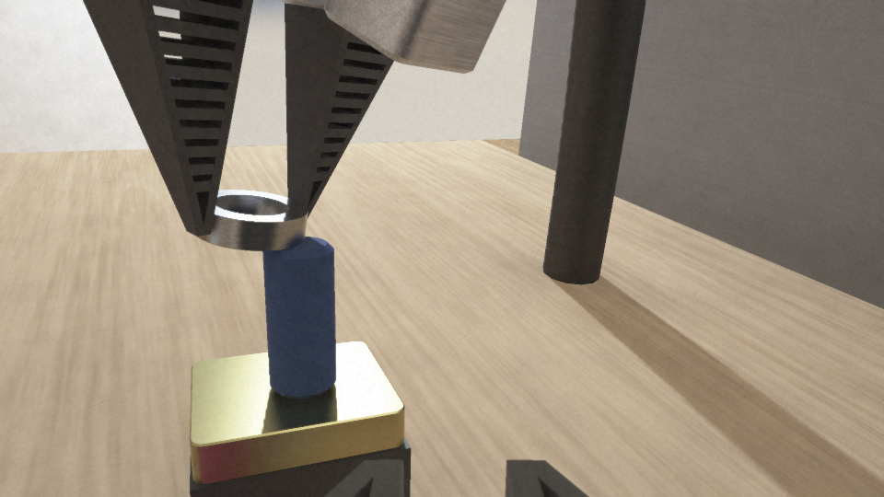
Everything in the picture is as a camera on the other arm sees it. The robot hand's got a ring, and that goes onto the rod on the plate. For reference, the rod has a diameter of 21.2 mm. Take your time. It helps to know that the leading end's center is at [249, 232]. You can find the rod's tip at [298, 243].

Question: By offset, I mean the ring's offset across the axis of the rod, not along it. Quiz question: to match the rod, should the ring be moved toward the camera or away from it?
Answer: Toward it
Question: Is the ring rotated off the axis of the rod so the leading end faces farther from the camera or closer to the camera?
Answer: farther
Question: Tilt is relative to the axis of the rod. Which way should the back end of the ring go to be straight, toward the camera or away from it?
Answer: Away from the camera, by 4°.
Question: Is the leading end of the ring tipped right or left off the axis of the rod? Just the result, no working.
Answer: left
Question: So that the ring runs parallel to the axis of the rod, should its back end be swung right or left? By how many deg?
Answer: 7° left
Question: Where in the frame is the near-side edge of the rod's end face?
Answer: [300, 250]
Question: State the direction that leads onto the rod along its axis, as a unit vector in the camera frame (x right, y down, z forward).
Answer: [-0.03, 0.96, 0.27]
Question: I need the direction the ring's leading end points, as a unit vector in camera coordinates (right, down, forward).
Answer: [-0.18, 0.94, 0.30]
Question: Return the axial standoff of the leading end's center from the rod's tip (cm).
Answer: 0.26
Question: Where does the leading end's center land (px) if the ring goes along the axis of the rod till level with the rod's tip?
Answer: [250, 241]
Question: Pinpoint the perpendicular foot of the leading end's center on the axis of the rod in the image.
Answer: [298, 235]
